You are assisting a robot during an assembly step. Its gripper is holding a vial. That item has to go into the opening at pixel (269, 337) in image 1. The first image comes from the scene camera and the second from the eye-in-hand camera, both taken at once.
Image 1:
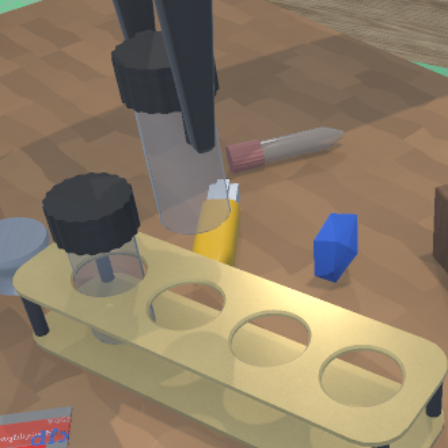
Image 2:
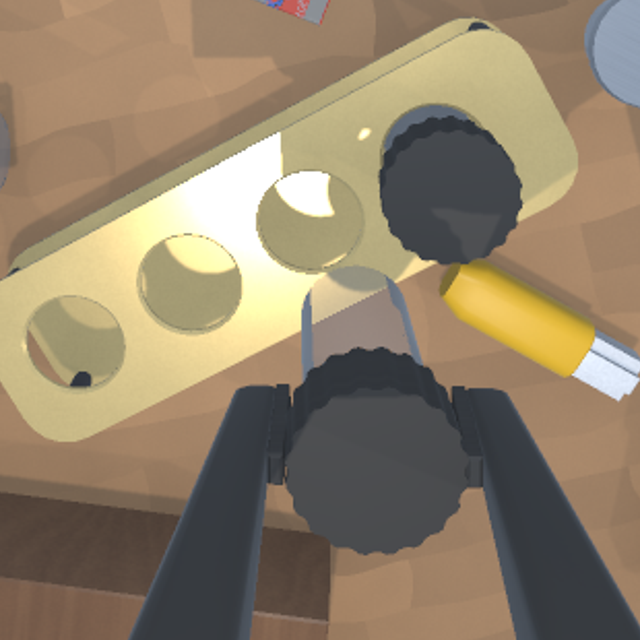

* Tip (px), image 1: [196, 216]
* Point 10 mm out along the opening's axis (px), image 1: [266, 312]
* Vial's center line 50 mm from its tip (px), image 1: [164, 62]
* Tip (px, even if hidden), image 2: [354, 314]
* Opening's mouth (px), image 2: [189, 284]
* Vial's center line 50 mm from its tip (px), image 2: [374, 457]
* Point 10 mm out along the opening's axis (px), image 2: [182, 302]
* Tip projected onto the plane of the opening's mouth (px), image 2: [352, 270]
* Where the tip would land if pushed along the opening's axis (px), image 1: [207, 274]

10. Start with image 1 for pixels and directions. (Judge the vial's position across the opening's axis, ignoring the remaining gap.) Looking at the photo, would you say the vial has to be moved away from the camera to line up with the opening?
No

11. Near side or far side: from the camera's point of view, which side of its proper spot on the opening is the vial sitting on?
Far side

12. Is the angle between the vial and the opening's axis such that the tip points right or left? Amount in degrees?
Right, 1°

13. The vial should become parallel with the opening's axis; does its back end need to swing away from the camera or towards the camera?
Towards
